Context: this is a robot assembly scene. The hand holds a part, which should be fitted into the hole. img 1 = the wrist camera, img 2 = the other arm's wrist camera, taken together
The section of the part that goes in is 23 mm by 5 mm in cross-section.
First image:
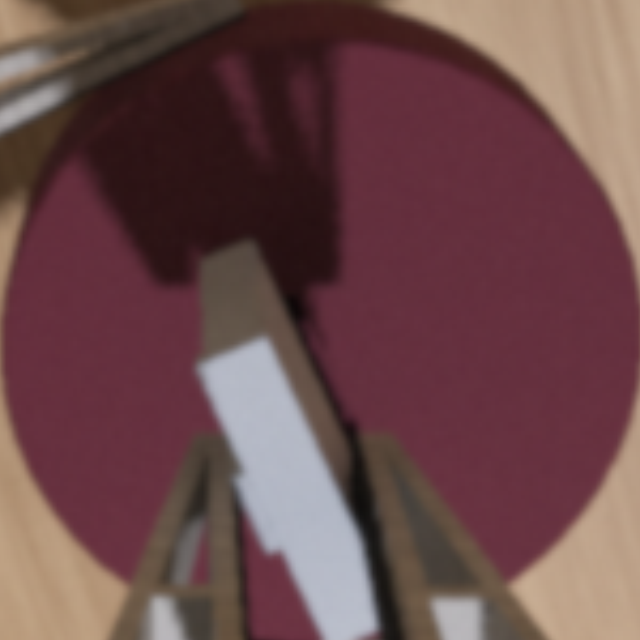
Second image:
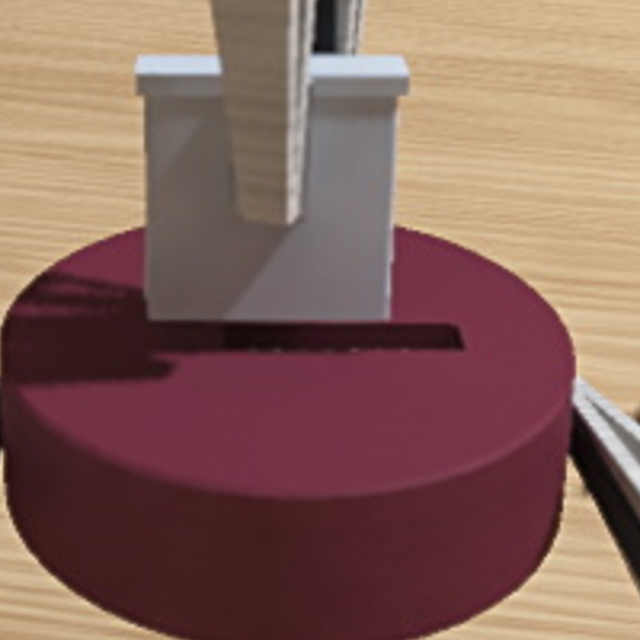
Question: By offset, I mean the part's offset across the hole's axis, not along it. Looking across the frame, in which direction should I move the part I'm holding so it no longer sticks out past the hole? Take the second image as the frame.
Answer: To the right.

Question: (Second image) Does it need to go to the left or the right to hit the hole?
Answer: right

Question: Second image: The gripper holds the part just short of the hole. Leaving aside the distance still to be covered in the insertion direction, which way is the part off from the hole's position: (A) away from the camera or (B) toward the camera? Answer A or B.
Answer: B

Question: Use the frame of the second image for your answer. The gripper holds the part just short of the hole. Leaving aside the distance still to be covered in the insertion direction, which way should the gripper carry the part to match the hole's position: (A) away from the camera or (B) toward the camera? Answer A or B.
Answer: A

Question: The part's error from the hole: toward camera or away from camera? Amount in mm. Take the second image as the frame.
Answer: Toward camera, 1.7 mm.

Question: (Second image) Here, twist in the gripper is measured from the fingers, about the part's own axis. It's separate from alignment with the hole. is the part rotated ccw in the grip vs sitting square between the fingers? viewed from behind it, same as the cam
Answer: yes

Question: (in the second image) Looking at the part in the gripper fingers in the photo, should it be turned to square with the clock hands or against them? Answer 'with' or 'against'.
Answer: with
